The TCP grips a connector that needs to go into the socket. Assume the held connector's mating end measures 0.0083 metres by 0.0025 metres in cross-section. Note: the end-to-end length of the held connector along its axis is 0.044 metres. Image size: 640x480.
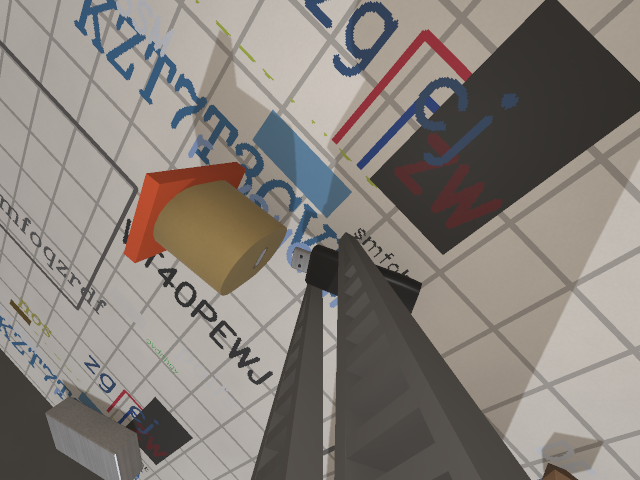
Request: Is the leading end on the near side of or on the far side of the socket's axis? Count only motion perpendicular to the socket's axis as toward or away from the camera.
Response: far side
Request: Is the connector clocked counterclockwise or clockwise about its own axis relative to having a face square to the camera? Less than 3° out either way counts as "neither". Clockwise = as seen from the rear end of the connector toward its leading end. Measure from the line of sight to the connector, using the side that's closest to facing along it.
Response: counterclockwise
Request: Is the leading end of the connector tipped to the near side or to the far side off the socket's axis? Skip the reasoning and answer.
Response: far side
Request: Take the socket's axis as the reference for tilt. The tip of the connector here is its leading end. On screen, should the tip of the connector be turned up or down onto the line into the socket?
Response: up
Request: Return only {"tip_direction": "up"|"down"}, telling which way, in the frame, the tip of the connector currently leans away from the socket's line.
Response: {"tip_direction": "down"}
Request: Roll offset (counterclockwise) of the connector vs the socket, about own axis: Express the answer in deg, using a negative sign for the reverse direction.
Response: -1
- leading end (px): (293, 256)
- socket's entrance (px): (260, 258)
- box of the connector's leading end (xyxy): [290, 246, 296, 267]
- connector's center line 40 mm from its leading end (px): (403, 298)
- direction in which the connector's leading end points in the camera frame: [-0.91, -0.32, 0.27]
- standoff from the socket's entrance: 8.3 mm
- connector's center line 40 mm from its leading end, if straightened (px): (384, 328)
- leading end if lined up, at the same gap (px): (278, 272)
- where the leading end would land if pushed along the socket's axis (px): (275, 242)
